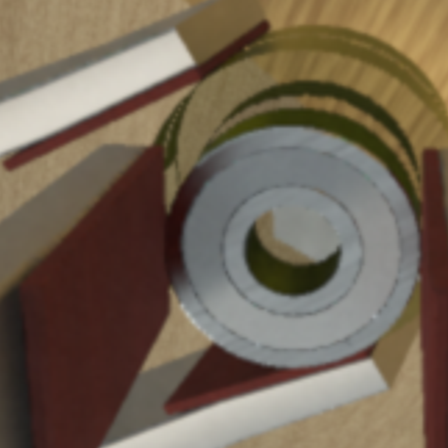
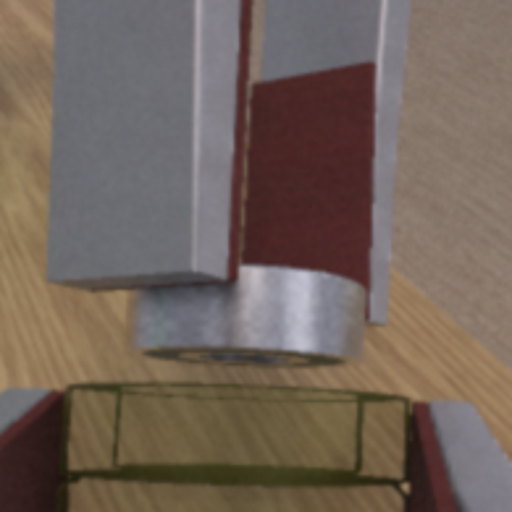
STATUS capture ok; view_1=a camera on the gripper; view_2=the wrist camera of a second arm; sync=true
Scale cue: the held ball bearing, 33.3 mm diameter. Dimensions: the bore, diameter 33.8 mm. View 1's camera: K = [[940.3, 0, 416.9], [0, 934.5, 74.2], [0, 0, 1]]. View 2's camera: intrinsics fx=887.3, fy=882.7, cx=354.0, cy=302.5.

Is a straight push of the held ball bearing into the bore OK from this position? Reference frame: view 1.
Yes. It's lined up and straight, so push it straight in.
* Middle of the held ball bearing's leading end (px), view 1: (301, 222)
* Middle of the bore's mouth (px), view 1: (304, 208)
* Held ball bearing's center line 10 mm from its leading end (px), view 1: (292, 250)
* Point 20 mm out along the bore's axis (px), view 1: (287, 266)
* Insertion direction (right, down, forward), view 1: [-0.01, -0.21, 0.98]
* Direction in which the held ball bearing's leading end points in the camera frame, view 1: [-0.01, -0.21, 0.98]
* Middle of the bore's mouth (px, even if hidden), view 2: (242, 393)
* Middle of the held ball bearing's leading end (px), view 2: (245, 358)
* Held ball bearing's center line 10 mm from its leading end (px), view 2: (248, 288)
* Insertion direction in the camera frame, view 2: [-0.03, 0.99, -0.15]
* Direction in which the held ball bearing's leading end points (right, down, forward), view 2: [-0.03, 0.99, -0.15]
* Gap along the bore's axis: 4.9 mm
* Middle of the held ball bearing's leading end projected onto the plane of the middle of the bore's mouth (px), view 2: (243, 393)
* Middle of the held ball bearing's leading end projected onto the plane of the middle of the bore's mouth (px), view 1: (304, 209)
